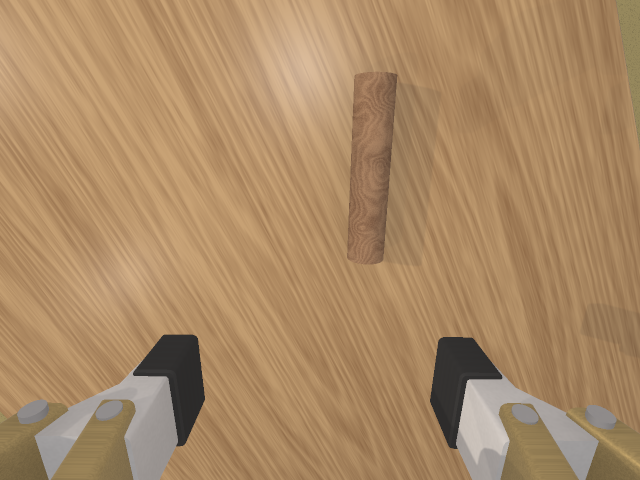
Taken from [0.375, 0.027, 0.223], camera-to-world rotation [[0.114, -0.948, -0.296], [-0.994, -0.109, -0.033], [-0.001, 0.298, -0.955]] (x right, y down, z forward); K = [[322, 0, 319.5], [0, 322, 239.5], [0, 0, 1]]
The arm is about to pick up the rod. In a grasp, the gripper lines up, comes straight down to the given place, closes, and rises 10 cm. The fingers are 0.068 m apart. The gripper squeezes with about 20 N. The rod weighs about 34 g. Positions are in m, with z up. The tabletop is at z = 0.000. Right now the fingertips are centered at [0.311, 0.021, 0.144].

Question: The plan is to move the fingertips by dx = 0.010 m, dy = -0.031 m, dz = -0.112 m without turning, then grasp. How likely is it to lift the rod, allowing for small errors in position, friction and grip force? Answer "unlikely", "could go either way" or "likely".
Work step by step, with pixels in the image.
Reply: Open fingertips: [315, 238] and [425, 239]
Their height above the table: 0.032 m
Way in: clear.
Between the pads: nothing. They close 0.007 m short of it.
Answer: unlikely
